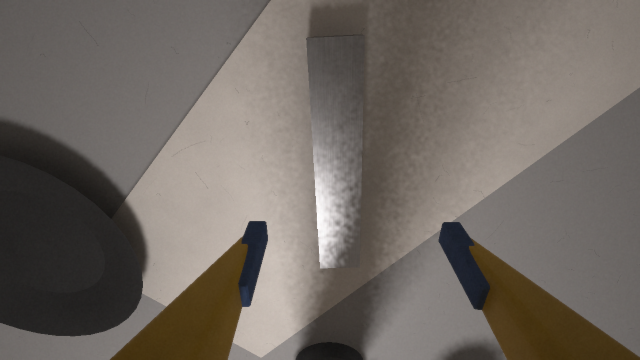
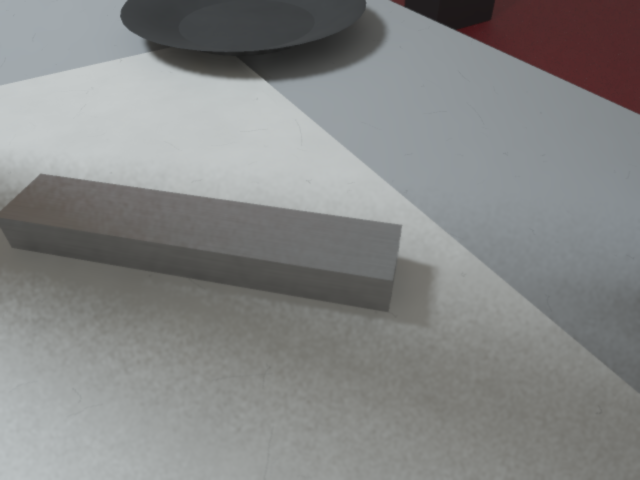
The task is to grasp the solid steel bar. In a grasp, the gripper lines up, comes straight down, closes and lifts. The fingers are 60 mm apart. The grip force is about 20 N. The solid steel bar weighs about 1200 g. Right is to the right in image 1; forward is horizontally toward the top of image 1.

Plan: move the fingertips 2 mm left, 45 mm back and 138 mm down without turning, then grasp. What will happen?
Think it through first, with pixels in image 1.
Open fingertips: (298, 173) and (370, 173)
Their height above the table: 12 mm
Way in: clear.
The fingers overlap it by 10 mm from their tips.
Width at the pads: 37 mm
Once gripped, the pads press on it head-on.
Weight: about 1200 g
Center of mass: (337, 168), 4 mm horizontally from the middle of where it's gripped
The pads can hold that.
Answer: It's held firmly, and lifts cleanly.

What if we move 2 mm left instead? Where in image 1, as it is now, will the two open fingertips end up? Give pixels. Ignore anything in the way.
(260, 230) and (432, 231)

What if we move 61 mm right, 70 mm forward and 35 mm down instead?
(444, 4) and (621, 3)
